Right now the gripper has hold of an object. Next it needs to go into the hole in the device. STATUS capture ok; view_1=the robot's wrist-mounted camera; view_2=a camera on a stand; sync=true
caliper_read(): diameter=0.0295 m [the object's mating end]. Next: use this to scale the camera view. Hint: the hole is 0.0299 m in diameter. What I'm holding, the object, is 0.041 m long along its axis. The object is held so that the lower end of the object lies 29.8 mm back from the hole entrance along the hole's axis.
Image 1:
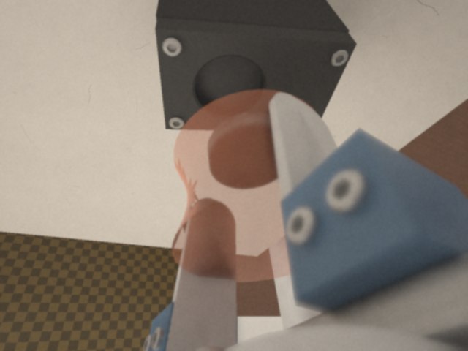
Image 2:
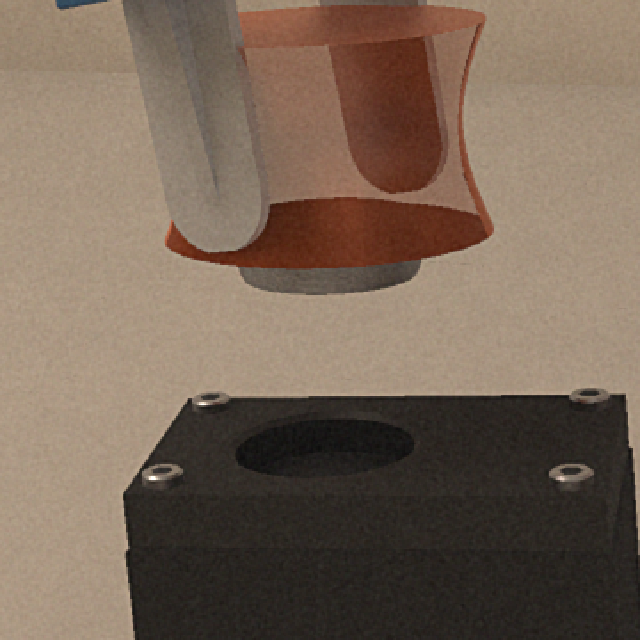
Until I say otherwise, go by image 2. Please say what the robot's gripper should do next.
Tilt the object's tail end 2.4° left and 3.4° to the near side, pivoting on its leading end. Shift the object 3.5 mm left and 2.9 mm to the far side. Then push it straight in.

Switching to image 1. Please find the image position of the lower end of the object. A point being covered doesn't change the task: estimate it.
(246,143)

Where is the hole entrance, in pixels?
(229,90)

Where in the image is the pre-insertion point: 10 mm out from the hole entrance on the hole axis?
(231,104)

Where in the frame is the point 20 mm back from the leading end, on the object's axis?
(256,184)

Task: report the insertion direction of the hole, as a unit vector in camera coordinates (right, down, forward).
[-0.09, -0.79, 0.61]

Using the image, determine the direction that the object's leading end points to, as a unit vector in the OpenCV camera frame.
[-0.13, -0.74, 0.66]

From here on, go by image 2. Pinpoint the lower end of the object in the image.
(329,275)

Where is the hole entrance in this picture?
(323,443)

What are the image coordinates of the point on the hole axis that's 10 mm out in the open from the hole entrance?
(318,386)

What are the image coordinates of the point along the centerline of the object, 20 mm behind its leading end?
(324,154)

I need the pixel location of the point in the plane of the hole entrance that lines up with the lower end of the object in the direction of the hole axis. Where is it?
(345,447)

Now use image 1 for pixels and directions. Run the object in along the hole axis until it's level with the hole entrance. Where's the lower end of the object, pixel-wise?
(238,94)
